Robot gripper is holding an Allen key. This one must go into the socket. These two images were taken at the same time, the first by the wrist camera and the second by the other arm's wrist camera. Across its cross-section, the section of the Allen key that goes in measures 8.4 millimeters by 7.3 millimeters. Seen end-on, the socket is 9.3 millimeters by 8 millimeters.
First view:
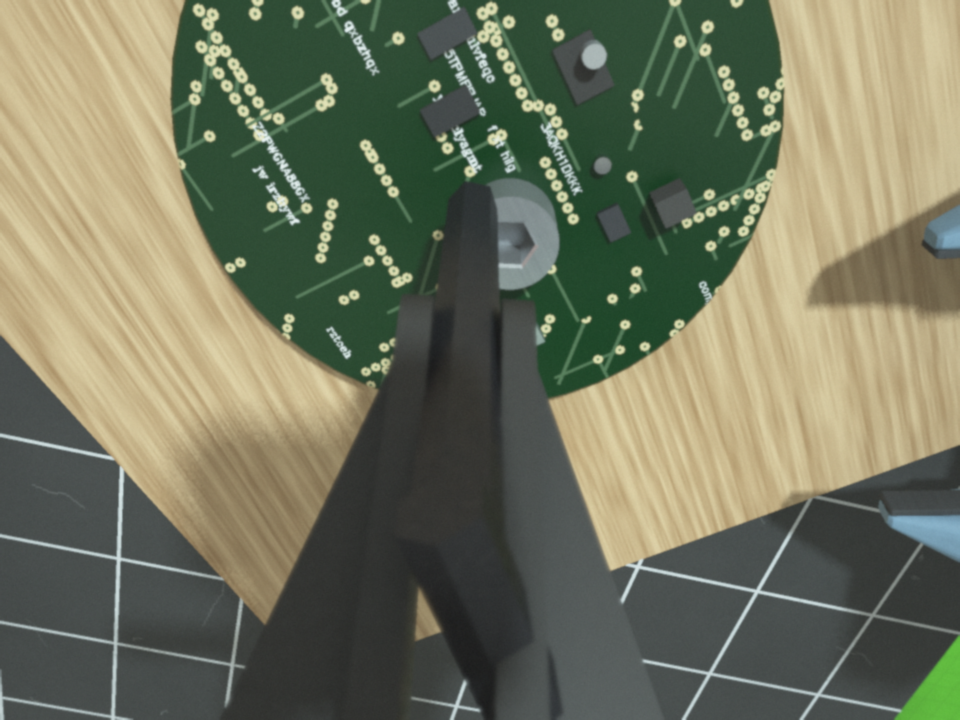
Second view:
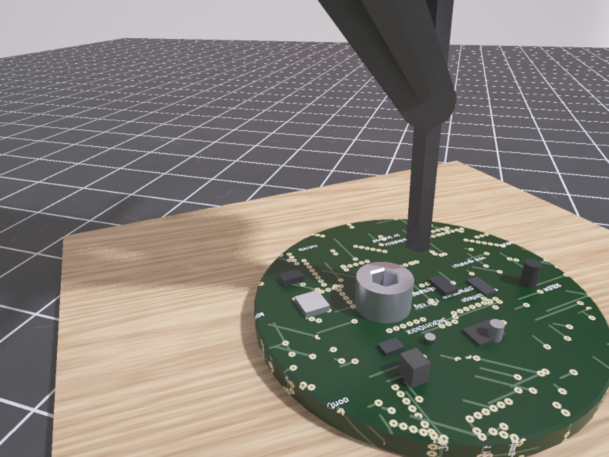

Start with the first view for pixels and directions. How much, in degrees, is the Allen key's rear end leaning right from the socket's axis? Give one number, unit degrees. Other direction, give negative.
0.8
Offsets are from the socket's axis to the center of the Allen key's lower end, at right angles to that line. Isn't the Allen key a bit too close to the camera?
Yes
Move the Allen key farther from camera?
Yes
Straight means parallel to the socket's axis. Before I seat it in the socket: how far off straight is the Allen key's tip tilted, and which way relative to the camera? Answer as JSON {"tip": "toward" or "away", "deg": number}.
{"tip": "toward", "deg": 2.0}
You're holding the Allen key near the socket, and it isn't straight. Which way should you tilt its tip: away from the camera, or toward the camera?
away
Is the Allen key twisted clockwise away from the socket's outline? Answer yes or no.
Yes
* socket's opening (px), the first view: (509, 244)
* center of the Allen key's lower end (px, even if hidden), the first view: (473, 203)
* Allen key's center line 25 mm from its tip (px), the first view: (469, 266)
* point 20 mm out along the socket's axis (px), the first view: (510, 290)
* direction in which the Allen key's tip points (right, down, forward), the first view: [0.01, -0.52, 0.85]
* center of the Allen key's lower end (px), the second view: (417, 245)
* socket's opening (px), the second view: (385, 277)
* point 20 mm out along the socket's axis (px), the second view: (389, 220)
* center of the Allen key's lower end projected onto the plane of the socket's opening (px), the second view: (415, 266)
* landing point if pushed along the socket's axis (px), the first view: (474, 188)
